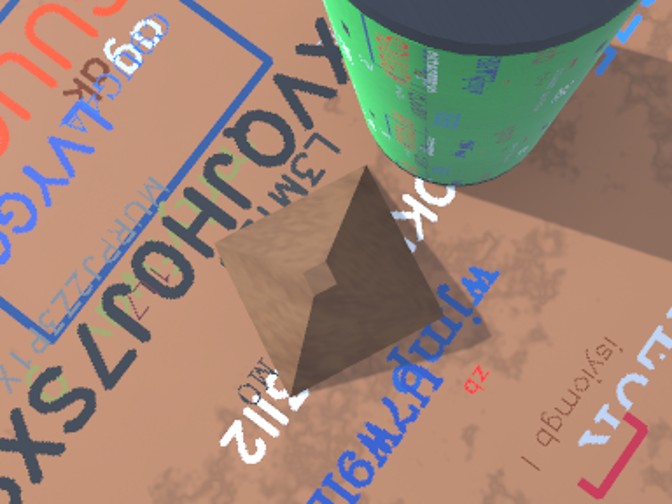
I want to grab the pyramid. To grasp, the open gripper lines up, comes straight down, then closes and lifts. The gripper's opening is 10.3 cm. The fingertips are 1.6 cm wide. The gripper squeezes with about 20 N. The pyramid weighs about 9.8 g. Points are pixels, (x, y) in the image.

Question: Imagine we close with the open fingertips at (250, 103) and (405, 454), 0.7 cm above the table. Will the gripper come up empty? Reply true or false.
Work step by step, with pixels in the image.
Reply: Way in: clear.
The fingers overlap it by 1.2 cm from their tips.
They meet a corner or a slope.
That's too steep for friction to hold.
Answer: true
